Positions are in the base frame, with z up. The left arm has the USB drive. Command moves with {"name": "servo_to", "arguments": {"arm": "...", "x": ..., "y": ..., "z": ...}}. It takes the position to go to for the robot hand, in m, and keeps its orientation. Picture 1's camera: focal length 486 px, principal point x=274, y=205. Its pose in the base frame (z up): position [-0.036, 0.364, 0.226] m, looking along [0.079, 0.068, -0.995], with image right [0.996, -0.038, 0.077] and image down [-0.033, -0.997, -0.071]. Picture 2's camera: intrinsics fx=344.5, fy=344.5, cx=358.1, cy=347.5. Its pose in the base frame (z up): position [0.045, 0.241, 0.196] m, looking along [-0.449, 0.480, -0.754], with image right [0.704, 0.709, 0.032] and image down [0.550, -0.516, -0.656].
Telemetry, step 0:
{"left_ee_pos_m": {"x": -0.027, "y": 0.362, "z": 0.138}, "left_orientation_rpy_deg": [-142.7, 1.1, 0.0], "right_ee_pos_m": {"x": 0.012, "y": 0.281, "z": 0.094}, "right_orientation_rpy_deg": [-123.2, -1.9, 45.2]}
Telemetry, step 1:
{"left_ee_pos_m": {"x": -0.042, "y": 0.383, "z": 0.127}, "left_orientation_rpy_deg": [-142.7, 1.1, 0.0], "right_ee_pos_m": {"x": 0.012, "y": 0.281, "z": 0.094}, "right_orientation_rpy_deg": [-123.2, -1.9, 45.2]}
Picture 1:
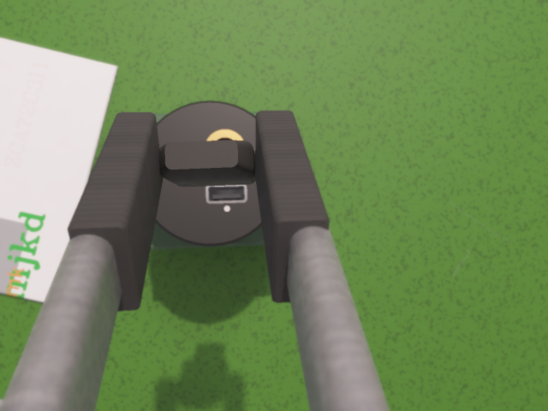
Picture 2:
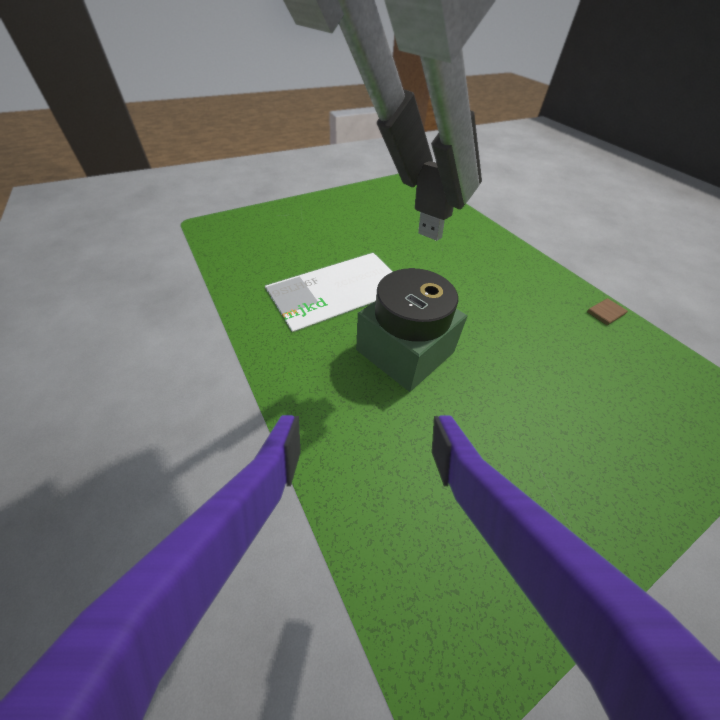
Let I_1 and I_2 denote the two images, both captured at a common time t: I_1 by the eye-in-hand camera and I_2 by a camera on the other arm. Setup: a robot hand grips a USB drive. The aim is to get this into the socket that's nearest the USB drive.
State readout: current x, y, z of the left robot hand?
{"x": -0.042, "y": 0.383, "z": 0.127}
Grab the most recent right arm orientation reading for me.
[-123.2, -1.9, 45.2]
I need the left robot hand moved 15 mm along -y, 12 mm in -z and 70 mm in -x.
{"name": "servo_to", "arguments": {"arm": "left", "x": -0.112, "y": 0.368, "z": 0.115}}
